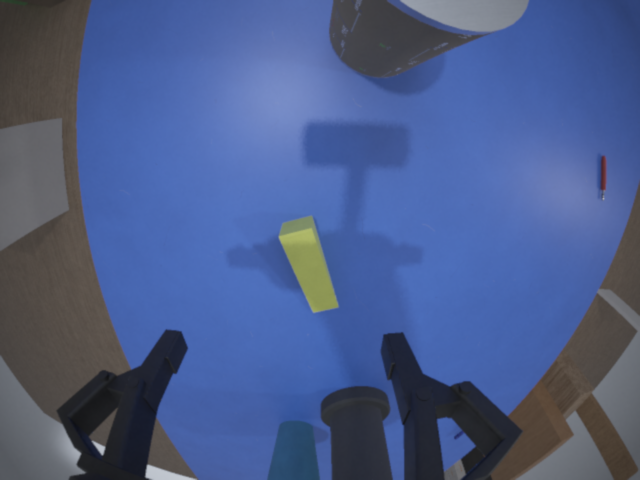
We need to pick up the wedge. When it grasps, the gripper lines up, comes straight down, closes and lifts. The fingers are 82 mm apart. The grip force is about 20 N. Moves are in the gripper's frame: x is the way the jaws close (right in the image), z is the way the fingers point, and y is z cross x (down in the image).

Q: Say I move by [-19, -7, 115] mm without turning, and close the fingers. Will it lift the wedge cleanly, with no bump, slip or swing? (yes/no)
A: no
